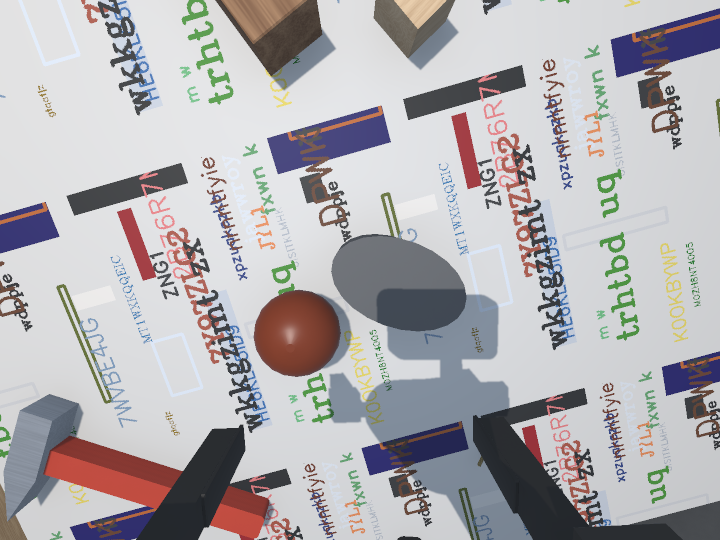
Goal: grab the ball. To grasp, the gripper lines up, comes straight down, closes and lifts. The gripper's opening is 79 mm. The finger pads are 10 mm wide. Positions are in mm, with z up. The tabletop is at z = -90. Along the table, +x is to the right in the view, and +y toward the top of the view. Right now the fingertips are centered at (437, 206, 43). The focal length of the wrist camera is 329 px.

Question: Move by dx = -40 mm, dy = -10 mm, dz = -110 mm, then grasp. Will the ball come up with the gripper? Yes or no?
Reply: Yes

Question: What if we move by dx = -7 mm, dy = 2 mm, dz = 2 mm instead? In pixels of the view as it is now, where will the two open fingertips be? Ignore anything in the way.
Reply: (223, 435) and (455, 425)

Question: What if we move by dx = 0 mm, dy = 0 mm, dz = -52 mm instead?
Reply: (278, 370) and (435, 365)
